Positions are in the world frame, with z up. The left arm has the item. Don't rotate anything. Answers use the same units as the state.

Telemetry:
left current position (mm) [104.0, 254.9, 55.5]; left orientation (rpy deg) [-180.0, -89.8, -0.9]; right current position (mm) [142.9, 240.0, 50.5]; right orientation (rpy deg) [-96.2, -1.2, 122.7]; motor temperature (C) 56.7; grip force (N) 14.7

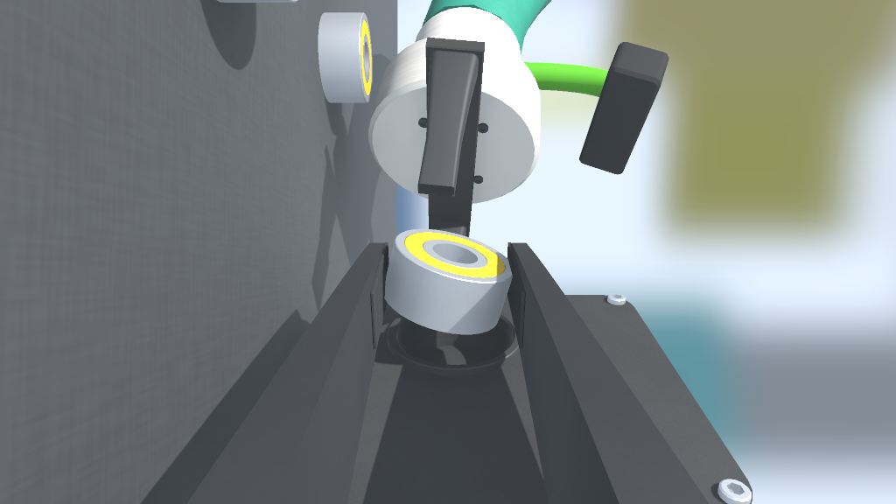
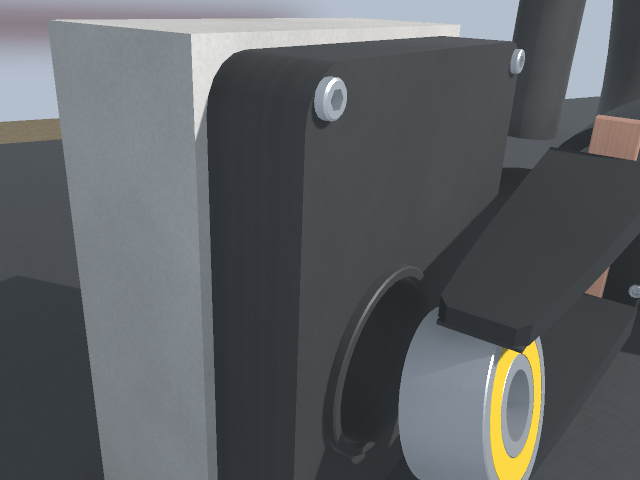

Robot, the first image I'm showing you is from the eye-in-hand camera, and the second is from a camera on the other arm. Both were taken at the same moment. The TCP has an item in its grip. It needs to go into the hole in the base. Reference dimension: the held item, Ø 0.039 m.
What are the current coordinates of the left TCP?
[104.0, 254.9, 55.5]
